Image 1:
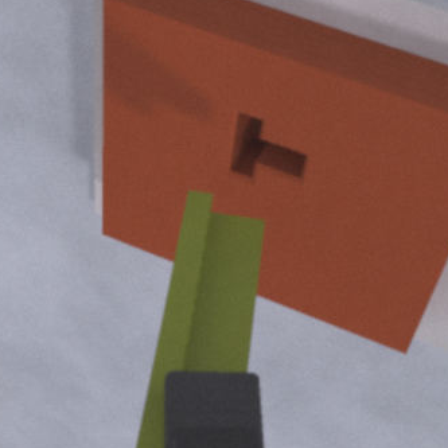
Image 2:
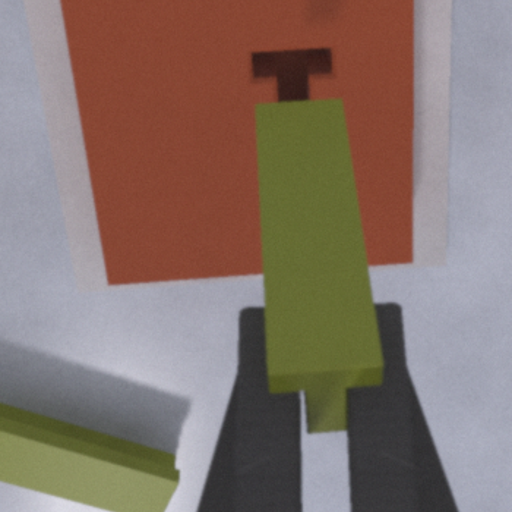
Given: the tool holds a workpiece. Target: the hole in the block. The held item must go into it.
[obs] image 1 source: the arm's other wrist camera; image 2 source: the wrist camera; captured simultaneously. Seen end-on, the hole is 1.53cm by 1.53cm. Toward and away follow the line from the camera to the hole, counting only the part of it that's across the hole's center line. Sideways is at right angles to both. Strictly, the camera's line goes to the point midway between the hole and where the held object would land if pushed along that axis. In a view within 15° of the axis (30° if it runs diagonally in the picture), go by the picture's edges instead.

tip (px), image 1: x=224, y=223
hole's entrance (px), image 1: x=267, y=156
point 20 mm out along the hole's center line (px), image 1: x=228, y=217
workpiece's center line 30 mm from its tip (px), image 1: x=204, y=351
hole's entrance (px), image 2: x=293, y=89
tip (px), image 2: x=300, y=133
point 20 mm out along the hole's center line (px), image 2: x=299, y=129
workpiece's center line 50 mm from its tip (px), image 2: x=323, y=371
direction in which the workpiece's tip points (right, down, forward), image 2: [-0.09, -0.69, 0.72]
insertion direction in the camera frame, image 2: [-0.08, -0.45, 0.89]
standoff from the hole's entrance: 22.0 mm
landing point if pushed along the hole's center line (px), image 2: x=294, y=89
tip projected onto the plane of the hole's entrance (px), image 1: x=267, y=156

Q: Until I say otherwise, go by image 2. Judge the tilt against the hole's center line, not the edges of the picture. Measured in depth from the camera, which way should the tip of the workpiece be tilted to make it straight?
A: Away from the camera

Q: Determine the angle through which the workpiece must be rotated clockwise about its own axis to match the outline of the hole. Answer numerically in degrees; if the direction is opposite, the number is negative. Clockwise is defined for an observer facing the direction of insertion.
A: 0
